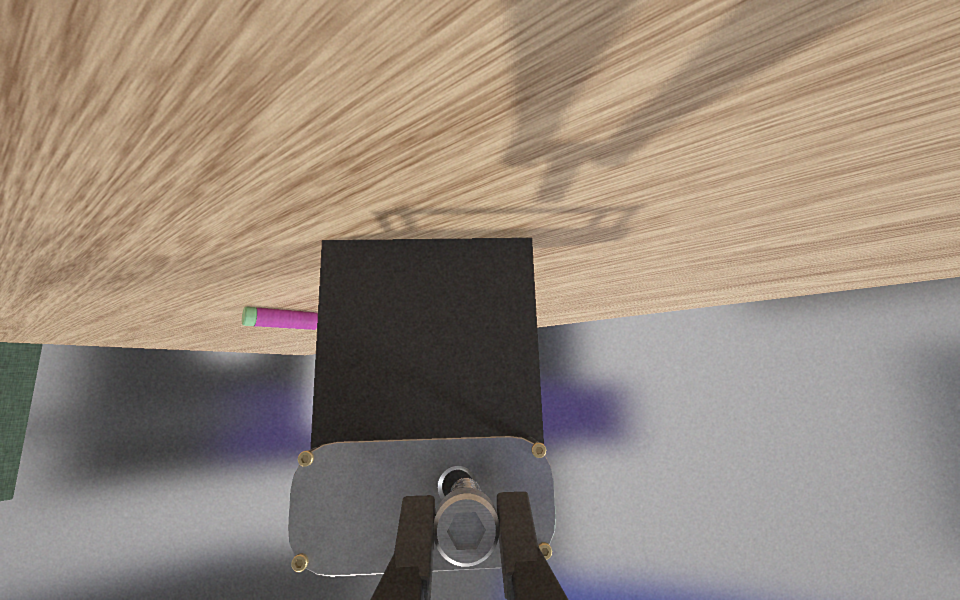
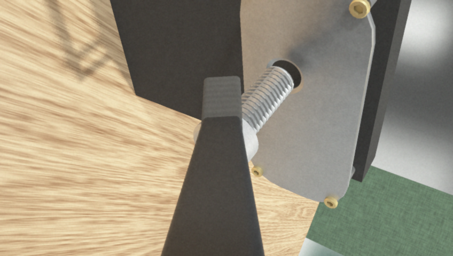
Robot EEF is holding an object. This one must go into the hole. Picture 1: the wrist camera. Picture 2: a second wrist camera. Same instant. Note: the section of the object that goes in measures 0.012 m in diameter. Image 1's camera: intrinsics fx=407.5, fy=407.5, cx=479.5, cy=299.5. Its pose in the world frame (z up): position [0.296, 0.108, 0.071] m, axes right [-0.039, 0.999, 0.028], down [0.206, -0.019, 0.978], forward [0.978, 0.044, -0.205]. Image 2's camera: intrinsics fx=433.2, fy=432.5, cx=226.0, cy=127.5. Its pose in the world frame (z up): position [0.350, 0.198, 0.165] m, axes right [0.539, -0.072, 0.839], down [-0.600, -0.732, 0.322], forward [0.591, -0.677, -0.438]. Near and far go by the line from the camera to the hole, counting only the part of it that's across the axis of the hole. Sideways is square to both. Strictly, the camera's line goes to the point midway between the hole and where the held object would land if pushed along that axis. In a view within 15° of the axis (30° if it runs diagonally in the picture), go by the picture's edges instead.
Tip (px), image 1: [465, 494]
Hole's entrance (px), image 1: [457, 486]
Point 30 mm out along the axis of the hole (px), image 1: [456, 510]
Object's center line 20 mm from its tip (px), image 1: [466, 510]
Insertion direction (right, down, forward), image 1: [-0.04, 0.21, 0.98]
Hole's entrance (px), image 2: [284, 76]
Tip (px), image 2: [278, 80]
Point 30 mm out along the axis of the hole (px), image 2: [241, 126]
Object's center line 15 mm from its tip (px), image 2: [257, 104]
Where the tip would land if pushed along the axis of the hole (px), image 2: [287, 70]
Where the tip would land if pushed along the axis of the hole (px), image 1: [465, 489]
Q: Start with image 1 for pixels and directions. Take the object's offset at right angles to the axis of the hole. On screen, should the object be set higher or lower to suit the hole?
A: higher
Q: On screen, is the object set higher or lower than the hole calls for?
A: lower
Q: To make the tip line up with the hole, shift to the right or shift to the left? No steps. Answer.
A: Left
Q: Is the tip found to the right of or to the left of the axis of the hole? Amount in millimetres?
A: 3 mm right
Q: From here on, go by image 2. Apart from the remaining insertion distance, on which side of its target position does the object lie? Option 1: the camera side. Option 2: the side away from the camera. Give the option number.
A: 1
